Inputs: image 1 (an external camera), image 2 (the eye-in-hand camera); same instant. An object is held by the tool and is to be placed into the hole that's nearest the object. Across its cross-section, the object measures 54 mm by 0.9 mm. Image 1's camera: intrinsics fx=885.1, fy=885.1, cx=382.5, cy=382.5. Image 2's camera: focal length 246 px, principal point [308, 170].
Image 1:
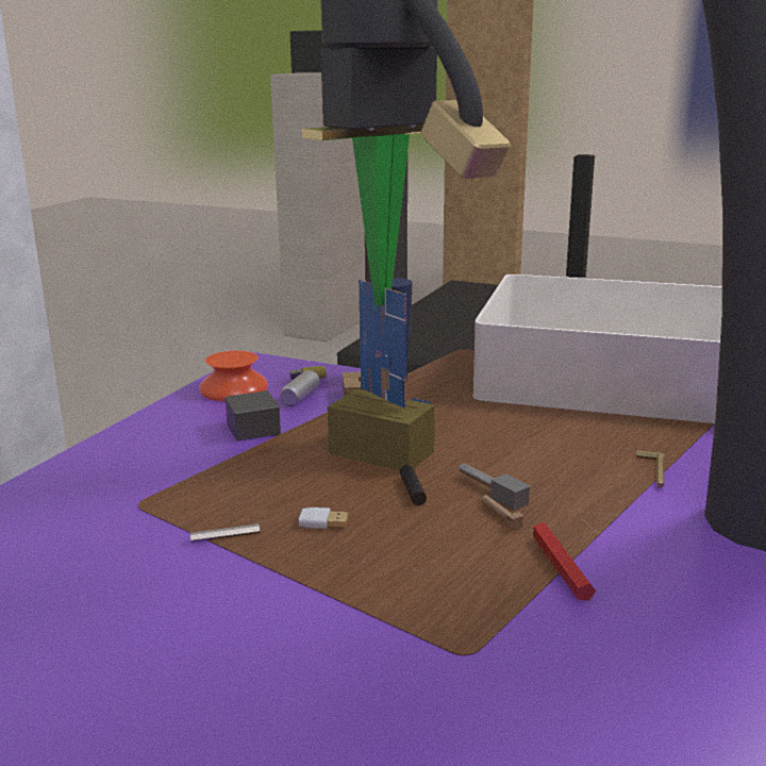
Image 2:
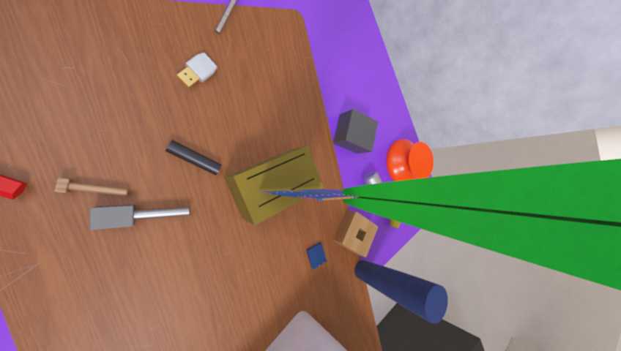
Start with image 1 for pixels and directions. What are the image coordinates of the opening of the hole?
[385, 401]
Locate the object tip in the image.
[382, 398]
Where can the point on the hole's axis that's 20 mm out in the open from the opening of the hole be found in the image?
[385, 376]
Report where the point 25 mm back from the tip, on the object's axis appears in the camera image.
[382, 366]
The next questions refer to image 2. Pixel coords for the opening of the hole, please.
[288, 191]
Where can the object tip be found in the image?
[291, 190]
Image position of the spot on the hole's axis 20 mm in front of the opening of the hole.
[299, 192]
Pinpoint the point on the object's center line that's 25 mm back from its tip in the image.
[306, 191]
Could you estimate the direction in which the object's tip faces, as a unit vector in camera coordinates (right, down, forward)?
[-0.49, 0.04, 0.87]
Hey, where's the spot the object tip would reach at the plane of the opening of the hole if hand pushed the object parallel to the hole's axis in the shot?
[290, 190]
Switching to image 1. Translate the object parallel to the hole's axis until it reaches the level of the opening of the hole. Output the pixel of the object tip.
[382, 401]
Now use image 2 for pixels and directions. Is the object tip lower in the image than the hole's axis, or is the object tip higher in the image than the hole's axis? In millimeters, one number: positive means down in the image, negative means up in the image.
-1.1
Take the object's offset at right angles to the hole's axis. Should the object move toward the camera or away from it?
toward
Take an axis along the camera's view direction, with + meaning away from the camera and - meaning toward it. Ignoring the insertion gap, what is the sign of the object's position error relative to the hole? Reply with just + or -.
+
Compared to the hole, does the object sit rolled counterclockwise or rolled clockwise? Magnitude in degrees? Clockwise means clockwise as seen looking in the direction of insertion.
clockwise, 22°
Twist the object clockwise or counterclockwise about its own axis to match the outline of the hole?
counterclockwise
